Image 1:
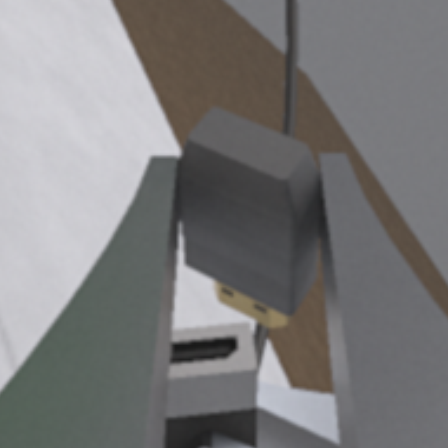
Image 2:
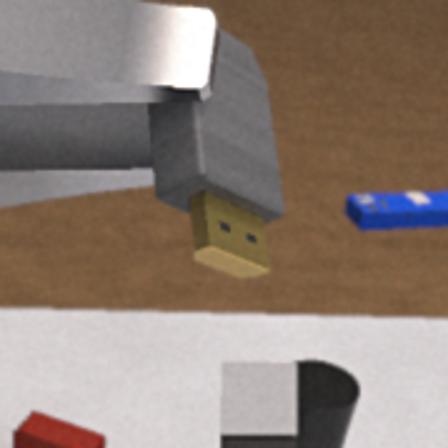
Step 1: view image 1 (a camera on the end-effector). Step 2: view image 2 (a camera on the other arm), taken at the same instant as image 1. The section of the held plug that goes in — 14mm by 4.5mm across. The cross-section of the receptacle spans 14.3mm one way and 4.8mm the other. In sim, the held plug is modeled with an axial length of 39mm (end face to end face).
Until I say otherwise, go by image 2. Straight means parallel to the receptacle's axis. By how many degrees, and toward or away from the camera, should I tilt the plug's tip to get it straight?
2 degrees, away from the camera.
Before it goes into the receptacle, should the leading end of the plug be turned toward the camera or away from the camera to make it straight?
away
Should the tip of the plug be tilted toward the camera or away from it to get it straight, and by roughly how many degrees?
Away from the camera, 2°
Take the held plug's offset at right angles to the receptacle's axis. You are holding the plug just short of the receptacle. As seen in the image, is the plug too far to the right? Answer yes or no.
No
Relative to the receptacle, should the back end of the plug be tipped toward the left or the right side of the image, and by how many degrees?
Toward the right side, 7 degrees
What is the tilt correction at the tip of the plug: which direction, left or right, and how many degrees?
Left, 7°
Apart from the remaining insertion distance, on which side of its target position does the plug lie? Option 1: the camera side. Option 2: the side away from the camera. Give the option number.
1
